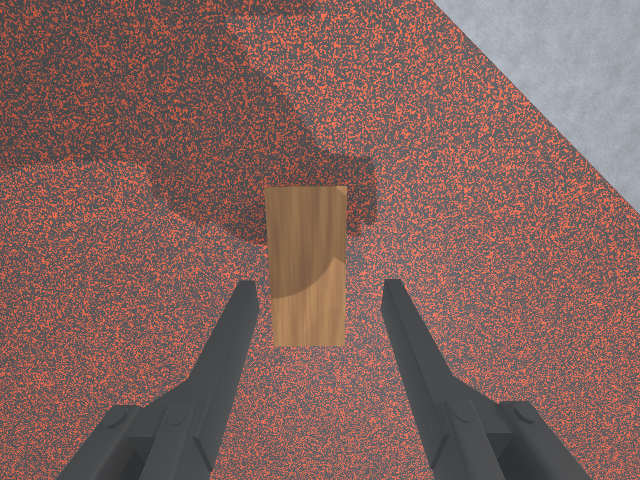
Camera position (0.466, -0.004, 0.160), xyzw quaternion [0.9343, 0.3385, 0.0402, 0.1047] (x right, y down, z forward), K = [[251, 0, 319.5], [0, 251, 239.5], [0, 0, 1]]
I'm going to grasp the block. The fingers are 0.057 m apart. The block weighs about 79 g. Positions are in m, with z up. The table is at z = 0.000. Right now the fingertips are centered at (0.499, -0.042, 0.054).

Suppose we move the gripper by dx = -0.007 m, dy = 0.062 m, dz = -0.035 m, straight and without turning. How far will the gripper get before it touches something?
About 0.025 m

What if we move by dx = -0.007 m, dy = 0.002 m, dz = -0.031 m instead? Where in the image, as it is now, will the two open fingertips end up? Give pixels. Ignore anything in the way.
(261, 263) and (361, 262)

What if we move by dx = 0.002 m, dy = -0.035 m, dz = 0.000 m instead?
(216, 350) and (335, 349)

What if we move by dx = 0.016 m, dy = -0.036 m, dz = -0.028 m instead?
(254, 333) and (349, 332)
